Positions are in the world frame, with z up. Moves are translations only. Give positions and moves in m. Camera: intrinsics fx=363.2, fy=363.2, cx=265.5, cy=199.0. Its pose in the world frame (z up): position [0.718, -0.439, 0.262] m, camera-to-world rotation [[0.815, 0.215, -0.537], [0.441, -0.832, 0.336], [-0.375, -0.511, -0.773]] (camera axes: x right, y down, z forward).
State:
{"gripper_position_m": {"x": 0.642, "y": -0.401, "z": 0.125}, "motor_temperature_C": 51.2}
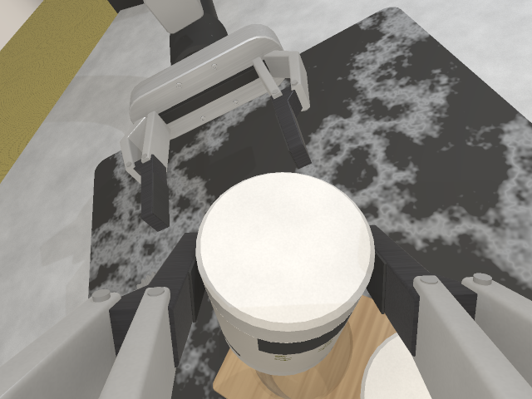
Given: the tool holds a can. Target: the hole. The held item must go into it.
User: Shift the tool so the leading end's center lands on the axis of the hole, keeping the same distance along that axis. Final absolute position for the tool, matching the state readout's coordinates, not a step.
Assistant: {"x": 0.640, "y": -0.409, "z": 0.125}
